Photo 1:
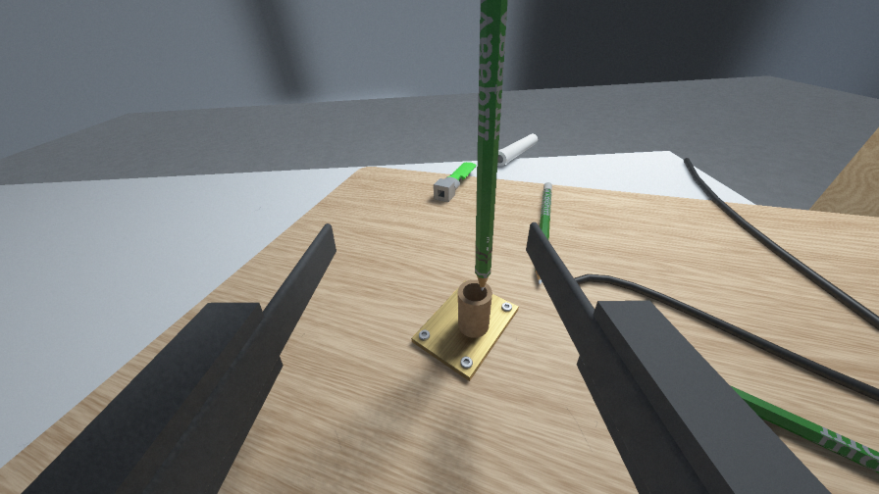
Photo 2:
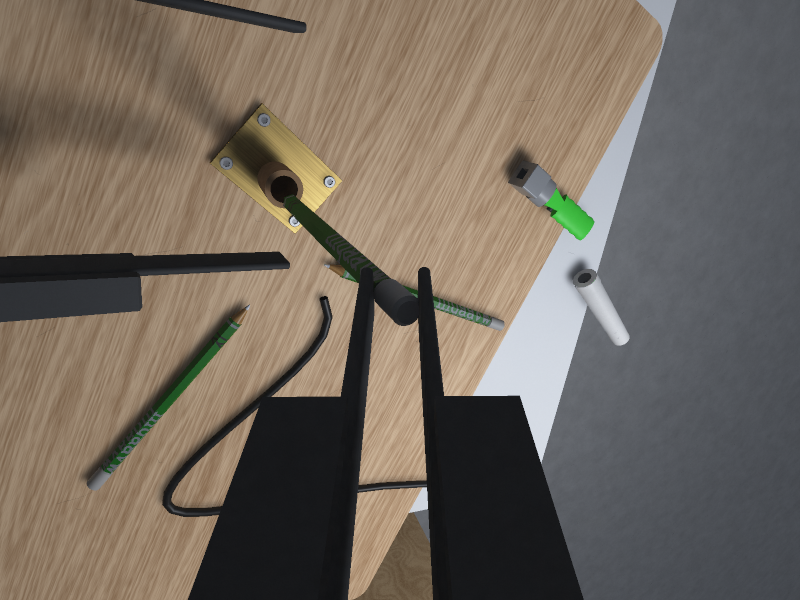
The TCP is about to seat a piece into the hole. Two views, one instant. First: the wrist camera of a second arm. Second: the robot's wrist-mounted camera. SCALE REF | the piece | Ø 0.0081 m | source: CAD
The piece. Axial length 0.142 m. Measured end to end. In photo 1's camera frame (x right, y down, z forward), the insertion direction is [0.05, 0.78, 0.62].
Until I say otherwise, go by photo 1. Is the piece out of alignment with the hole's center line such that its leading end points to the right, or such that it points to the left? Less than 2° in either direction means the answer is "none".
none

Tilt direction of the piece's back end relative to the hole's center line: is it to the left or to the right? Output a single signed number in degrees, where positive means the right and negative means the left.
-1

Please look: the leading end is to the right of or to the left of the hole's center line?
Right

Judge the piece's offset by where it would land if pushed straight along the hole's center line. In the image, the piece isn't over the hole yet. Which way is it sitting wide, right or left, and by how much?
Right, 4 mm

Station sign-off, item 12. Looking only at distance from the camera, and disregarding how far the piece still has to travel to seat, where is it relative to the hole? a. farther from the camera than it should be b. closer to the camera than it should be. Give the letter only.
a

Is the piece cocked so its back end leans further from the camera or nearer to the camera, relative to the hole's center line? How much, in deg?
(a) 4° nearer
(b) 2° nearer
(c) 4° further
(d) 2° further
d
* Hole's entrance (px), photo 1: (474, 291)
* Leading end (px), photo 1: (482, 290)
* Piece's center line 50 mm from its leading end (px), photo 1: (485, 208)
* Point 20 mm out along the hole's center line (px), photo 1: (476, 264)
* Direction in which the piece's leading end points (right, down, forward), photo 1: [0.07, 0.80, 0.59]
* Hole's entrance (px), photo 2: (284, 189)
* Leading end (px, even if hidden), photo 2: (285, 197)
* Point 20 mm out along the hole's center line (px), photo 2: (291, 198)
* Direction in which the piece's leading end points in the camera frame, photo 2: [-0.40, -0.37, 0.84]
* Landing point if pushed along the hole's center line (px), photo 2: (285, 197)
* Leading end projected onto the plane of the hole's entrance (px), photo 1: (482, 290)
